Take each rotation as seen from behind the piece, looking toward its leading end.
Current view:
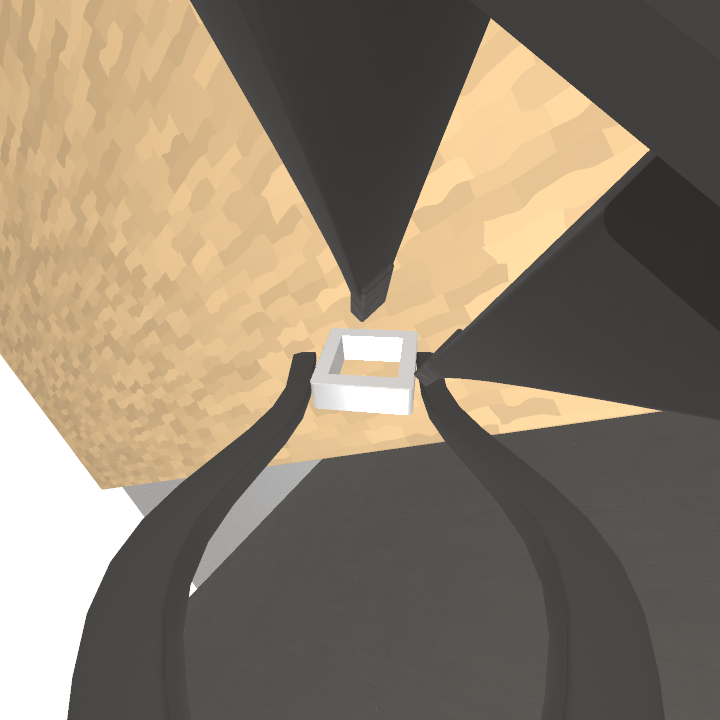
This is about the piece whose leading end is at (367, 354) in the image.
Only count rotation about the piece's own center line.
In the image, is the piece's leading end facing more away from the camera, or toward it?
toward

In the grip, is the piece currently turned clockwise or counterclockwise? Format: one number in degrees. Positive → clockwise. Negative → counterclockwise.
-9
